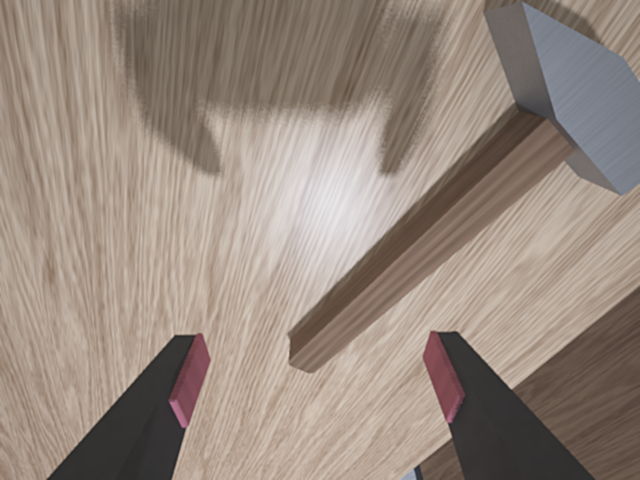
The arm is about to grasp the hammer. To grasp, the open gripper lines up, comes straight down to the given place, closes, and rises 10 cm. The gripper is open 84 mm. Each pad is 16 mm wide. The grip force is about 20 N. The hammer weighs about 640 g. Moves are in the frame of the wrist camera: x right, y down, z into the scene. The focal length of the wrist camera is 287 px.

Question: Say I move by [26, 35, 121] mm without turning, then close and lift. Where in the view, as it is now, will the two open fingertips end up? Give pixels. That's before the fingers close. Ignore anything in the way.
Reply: [299, 334] and [403, 333]

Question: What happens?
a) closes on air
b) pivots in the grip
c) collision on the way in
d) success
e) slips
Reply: c
